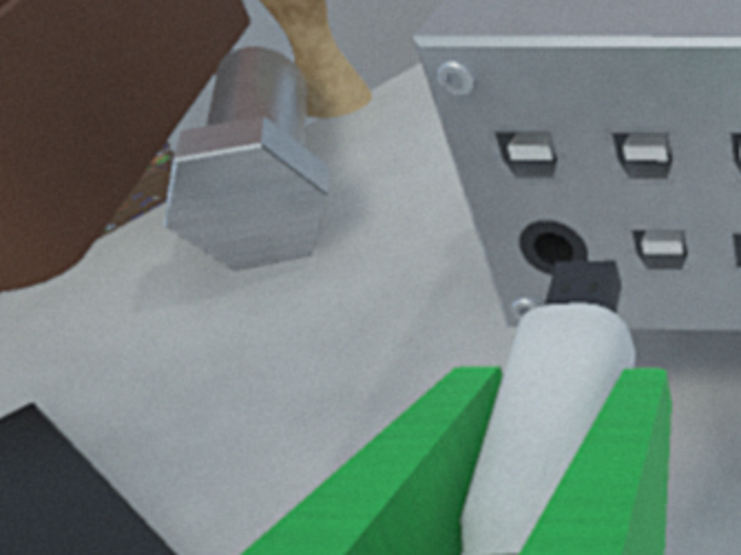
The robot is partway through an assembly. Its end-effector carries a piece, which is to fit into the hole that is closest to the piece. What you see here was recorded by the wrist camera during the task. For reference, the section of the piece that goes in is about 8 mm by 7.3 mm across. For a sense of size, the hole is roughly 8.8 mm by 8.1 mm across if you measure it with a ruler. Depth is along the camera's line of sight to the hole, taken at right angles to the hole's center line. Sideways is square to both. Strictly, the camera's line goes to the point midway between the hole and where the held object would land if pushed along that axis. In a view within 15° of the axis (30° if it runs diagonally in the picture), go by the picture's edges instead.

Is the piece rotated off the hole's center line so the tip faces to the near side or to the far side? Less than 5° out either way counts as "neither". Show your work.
If it were straight, the piece would be seen about 40° from end-on
It's seen about 41° from end-on
Its tail end leans 41 - 40 = 1° to the far side, so its tip points to the near side
Answer: neither
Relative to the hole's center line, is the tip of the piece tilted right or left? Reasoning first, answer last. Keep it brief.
Tip at (591, 281)
30 mm back along its center line: (553, 448)
If it were straight, that would be at (529, 438)
The difference has a component of 26.1 px right
At about 9.07 px/mm, that's 26.1 / 9.07 = 2.9 mm
Its tail end leans asin(2.9 / 30) = 6° that way, so its tip points left
Answer: left
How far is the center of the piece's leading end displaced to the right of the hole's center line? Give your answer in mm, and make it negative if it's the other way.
-0.4
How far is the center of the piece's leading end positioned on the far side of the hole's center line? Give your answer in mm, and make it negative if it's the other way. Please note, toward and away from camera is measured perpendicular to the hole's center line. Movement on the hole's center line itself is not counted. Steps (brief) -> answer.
Tip at (591, 281), hole at (644, 156)
Gap along the axis ≈ 28.7 mm
Pushed straight in, it lands at (635, 171)
Its miss has a component of 18.3 px to the far side
Scale that way ≈ 5.41 px/mm
Offset = 18.3 / 5.41 = 3.4 mm
Answer: 3.4
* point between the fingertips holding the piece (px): (566, 379)
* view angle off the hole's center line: 33°
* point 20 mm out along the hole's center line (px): (616, 227)
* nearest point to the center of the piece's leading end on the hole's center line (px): (601, 264)
